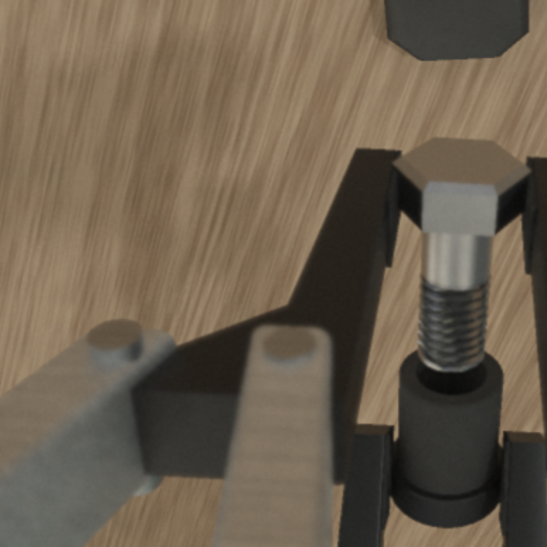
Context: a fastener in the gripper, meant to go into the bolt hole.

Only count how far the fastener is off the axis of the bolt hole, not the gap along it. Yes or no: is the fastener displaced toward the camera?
Yes

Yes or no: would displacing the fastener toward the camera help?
No

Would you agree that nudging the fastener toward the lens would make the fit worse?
Yes
